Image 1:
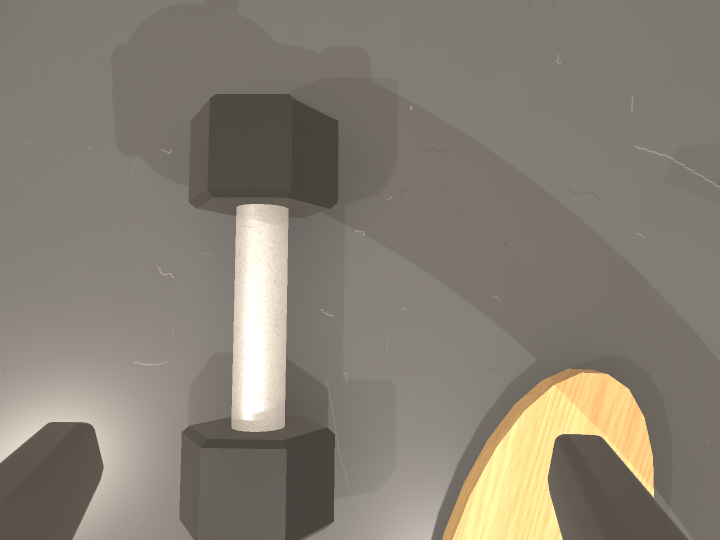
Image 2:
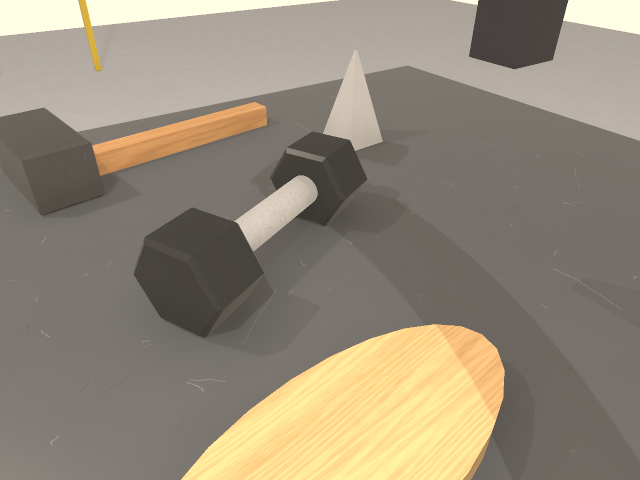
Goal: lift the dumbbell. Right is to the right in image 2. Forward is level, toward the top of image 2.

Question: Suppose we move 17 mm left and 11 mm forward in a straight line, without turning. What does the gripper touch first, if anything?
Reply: Nothing
